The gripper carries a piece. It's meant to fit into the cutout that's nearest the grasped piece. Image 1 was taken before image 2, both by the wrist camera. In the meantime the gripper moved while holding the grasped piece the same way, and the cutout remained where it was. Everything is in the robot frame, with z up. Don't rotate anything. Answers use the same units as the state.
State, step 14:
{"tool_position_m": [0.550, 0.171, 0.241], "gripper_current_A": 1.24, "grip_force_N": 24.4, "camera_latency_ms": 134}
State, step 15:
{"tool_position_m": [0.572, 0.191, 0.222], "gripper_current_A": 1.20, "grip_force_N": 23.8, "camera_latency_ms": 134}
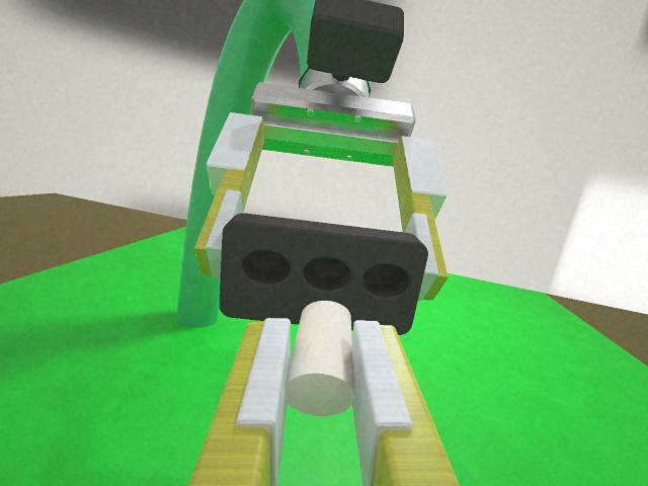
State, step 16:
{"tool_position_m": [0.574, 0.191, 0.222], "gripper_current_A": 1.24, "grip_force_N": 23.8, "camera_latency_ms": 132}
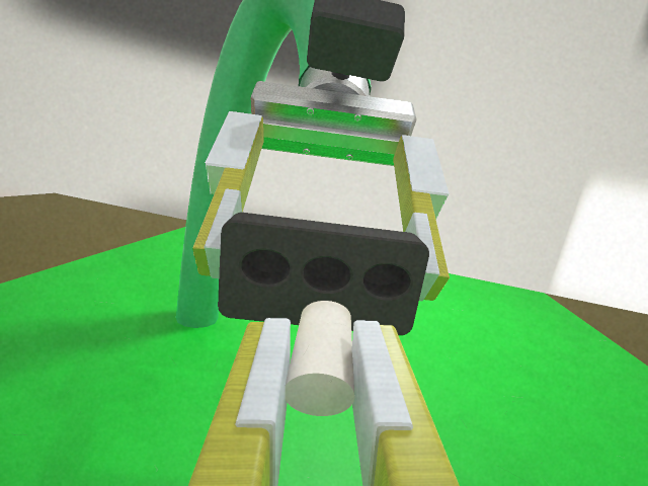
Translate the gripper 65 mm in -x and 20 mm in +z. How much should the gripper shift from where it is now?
[-0.065, 0.000, 0.020]

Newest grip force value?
23.8 N
